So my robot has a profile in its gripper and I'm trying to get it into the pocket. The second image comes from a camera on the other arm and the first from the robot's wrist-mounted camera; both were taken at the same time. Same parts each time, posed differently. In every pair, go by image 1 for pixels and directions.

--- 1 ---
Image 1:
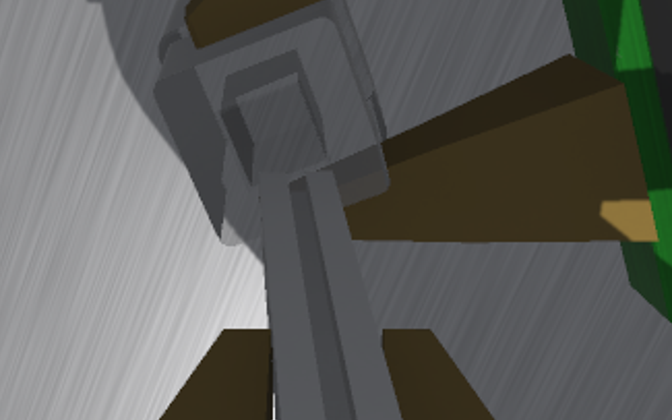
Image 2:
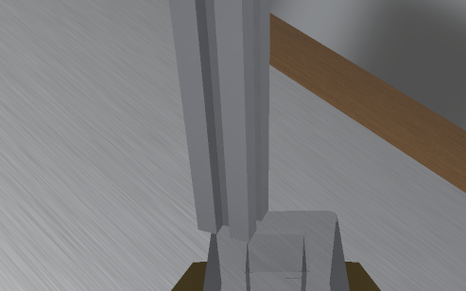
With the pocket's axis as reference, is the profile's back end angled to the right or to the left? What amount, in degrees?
3° right
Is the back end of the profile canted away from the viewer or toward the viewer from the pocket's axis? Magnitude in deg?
2° toward
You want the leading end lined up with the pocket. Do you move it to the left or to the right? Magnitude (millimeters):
3.0 mm left
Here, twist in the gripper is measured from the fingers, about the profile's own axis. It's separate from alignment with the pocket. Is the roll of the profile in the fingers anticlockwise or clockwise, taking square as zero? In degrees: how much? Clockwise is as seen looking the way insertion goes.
0°
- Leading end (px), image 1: (296, 206)
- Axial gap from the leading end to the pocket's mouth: 7.8 mm

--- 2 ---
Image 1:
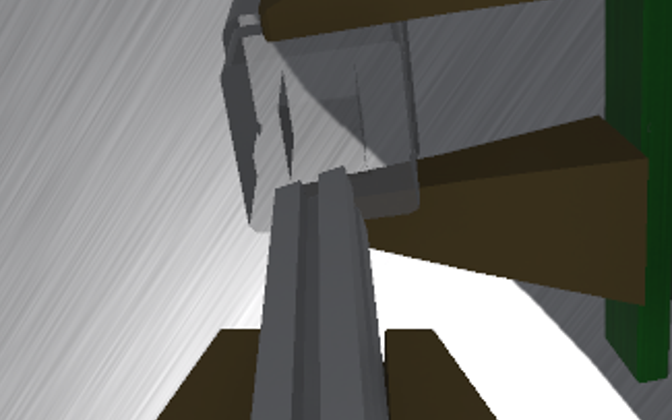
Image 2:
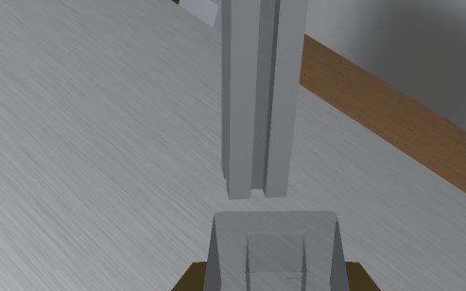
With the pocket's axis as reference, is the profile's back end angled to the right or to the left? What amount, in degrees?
1° right
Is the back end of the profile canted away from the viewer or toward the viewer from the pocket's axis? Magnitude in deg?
5° toward
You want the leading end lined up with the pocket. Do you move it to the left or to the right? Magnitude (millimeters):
0.1 mm right
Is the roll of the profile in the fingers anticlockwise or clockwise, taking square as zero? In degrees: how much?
19° anticlockwise
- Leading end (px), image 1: (321, 209)
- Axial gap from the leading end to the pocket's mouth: 15.2 mm

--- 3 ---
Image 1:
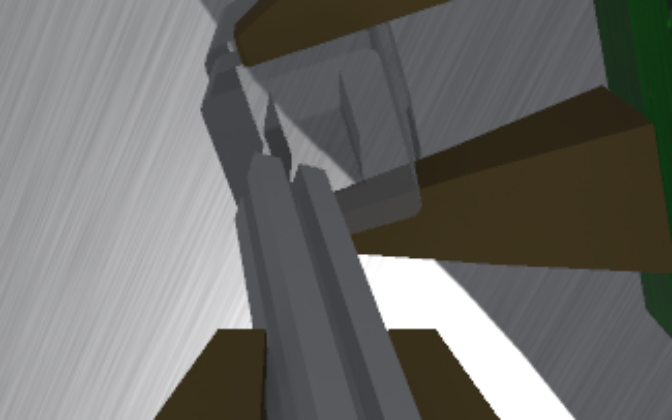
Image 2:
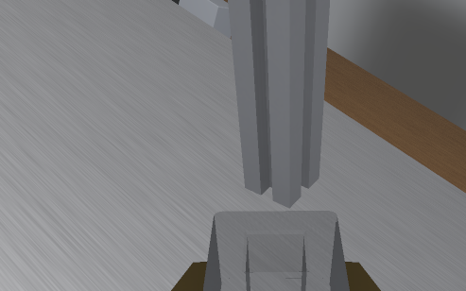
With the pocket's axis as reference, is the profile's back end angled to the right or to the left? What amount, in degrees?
8° right
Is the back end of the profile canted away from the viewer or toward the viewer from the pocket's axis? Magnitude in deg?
2° toward
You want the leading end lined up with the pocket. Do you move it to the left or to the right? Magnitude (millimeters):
4.5 mm right
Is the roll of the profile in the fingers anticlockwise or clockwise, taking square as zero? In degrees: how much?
18° clockwise
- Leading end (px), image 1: (279, 194)
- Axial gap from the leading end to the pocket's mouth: 12.7 mm

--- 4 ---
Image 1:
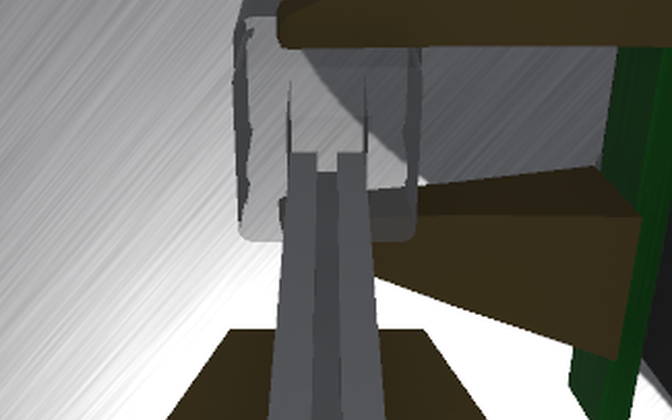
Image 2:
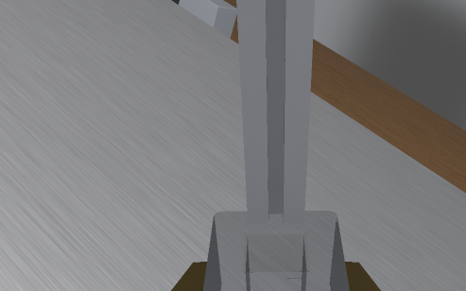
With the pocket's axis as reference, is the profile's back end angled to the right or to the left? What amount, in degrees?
0°
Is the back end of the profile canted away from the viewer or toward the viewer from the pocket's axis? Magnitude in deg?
0°
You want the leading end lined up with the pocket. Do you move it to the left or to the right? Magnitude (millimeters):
0.0 mm
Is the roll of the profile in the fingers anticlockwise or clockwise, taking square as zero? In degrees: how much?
0°
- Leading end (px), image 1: (327, 186)
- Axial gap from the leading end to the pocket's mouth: 10.4 mm

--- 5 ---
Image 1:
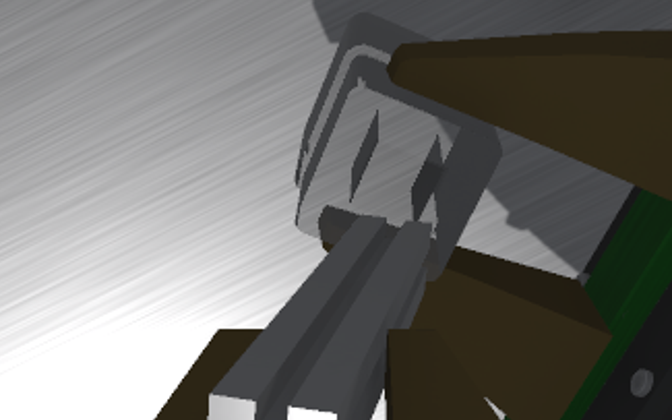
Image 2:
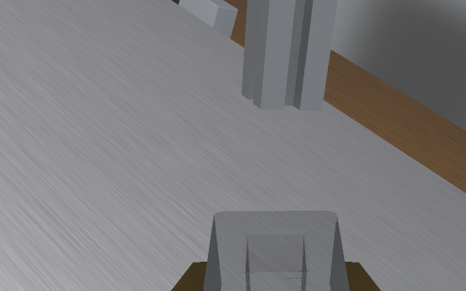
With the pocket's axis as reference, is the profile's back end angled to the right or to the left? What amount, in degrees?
8° left
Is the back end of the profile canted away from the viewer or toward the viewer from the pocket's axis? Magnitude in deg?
11° toward
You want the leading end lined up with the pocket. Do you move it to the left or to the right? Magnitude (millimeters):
0.9 mm right
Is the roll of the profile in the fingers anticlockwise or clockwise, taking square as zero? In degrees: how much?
5° clockwise
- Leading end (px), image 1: (392, 253)
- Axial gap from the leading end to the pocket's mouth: 29.4 mm

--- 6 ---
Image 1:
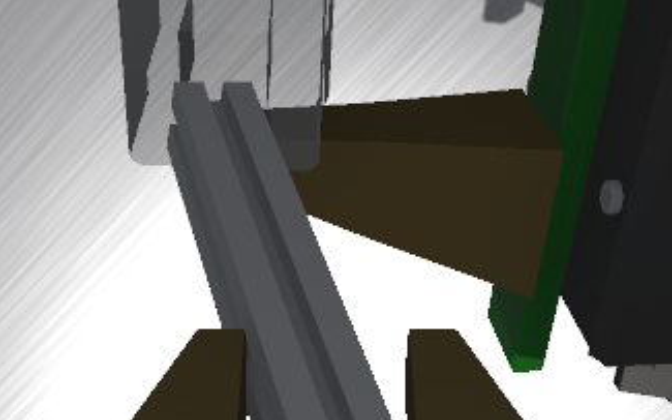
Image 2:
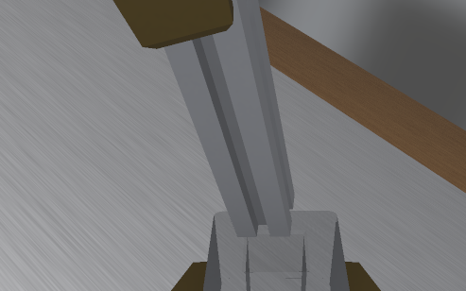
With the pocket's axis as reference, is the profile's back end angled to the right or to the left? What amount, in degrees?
18° right
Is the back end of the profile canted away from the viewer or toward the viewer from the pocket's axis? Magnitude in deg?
6° away
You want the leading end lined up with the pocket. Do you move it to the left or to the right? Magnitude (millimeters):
1.0 mm right
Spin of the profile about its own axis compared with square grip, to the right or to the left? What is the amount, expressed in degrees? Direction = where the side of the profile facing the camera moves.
12° right
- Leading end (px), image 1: (208, 115)
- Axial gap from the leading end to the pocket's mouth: 7.5 mm
